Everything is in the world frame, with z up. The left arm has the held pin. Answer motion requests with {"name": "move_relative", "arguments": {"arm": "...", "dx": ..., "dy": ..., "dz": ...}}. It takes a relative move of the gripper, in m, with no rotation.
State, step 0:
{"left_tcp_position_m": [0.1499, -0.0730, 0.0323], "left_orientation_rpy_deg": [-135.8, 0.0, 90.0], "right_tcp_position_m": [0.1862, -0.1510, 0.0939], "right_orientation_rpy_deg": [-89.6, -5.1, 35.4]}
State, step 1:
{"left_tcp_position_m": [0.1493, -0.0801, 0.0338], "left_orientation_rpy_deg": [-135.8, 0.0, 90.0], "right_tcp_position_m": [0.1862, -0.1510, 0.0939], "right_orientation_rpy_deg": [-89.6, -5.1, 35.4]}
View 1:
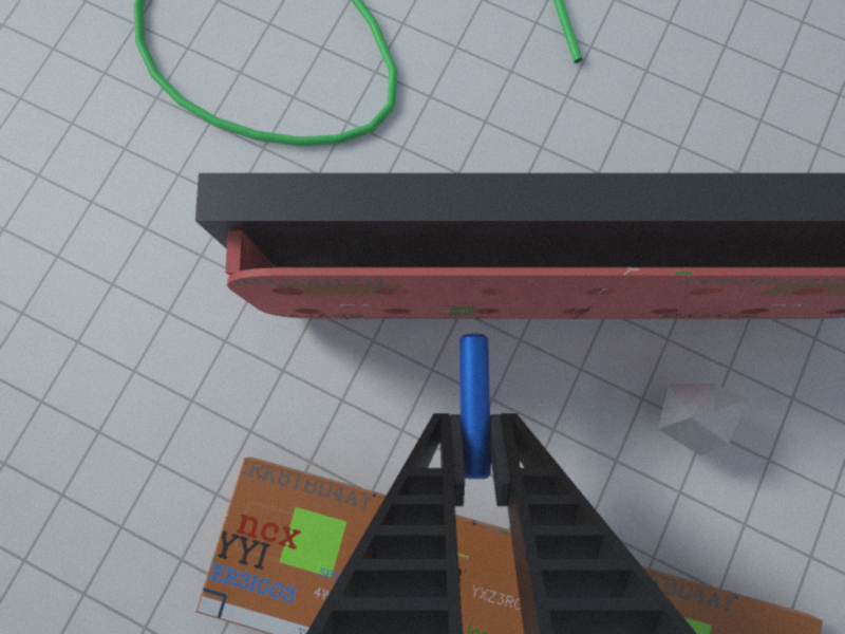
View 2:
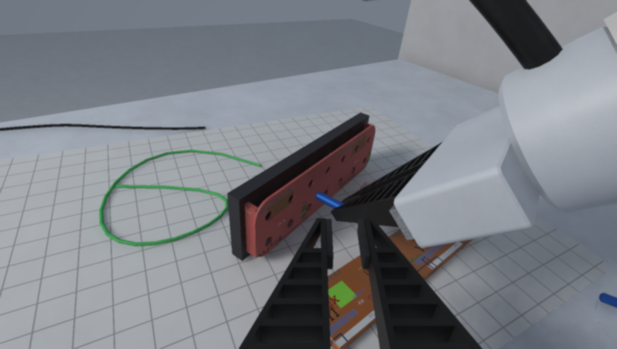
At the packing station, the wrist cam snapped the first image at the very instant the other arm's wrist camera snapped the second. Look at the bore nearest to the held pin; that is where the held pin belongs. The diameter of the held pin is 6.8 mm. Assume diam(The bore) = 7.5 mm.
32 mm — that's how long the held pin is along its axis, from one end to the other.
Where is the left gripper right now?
[0.1493, -0.0801, 0.0338]
